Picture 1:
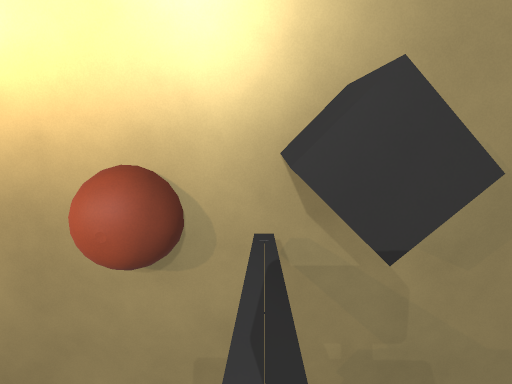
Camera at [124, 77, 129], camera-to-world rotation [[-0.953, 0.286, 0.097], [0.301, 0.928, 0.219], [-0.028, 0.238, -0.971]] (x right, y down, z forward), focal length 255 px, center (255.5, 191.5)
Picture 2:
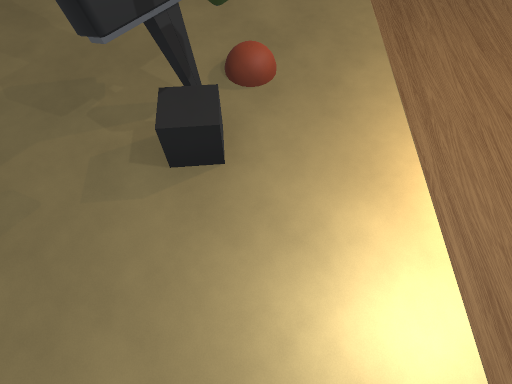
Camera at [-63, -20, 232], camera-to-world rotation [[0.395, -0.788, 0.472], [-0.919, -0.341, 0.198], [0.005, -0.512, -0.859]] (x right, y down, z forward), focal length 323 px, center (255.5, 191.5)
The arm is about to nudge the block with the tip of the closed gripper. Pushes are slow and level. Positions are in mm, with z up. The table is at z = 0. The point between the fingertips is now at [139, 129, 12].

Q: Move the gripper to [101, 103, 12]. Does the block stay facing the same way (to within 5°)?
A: No.

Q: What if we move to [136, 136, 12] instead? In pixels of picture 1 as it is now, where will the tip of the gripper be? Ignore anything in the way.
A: [274, 253]

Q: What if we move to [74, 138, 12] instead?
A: [401, 222]

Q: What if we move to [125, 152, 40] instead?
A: [315, 312]
